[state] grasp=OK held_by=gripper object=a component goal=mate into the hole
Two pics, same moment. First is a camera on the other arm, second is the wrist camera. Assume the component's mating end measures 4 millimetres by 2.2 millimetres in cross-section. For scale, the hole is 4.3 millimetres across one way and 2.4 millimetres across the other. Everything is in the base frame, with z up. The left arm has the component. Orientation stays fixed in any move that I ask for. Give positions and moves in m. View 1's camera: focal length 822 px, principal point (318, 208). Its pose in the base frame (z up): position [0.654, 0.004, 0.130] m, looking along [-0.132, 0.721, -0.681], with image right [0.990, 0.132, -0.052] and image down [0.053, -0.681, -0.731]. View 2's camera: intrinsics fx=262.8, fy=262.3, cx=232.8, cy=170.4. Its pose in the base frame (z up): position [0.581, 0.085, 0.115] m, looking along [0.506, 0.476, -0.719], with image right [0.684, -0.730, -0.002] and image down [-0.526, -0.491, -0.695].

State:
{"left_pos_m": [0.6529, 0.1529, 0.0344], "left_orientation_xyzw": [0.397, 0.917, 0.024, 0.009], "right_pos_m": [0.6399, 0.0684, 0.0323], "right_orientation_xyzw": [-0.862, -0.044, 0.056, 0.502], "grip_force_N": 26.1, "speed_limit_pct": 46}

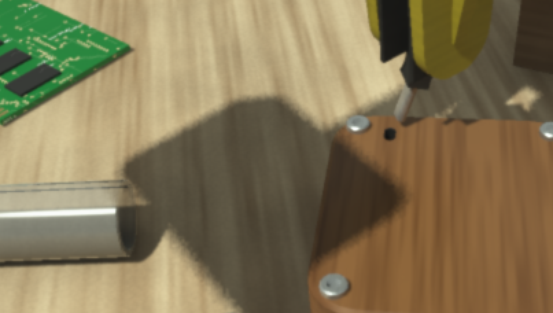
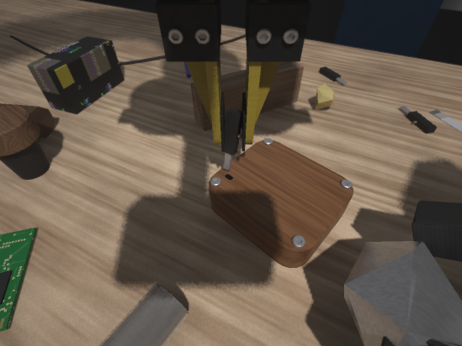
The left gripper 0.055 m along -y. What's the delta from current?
[0.0000, -0.0550, 0.0000]
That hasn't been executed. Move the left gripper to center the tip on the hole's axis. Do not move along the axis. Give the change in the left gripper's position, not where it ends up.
[-0.0019, -0.0034, 0.0000]
